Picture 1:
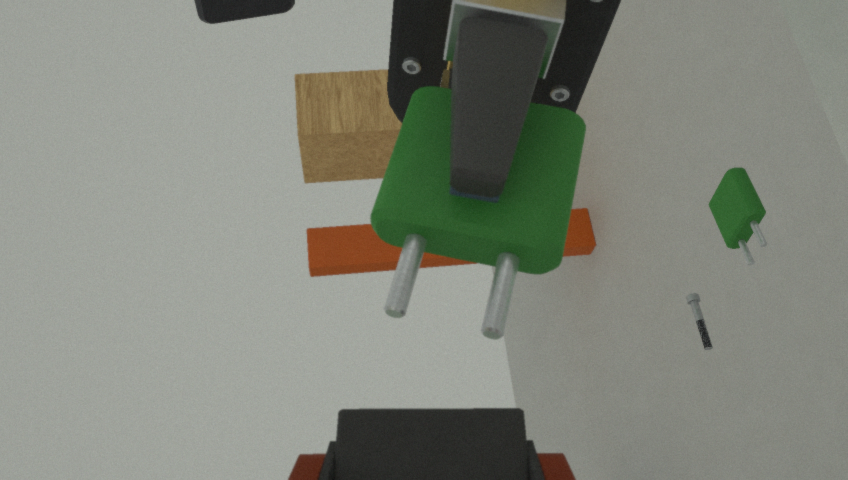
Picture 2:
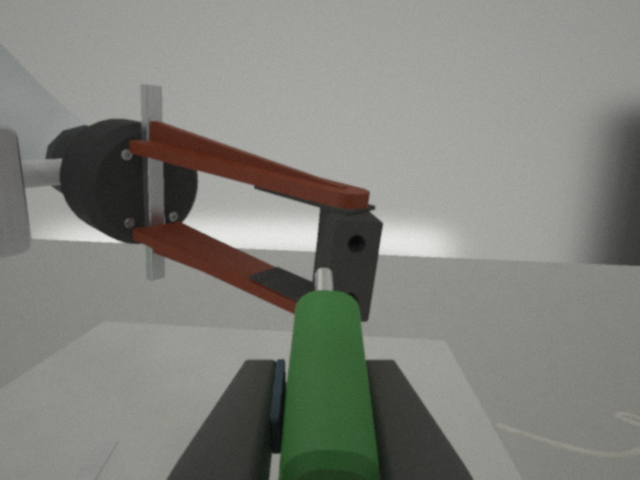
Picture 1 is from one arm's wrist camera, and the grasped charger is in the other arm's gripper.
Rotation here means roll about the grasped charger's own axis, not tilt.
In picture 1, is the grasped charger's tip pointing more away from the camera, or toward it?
Toward

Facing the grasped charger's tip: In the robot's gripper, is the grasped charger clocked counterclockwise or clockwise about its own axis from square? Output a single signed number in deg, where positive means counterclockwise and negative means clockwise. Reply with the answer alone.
6.9
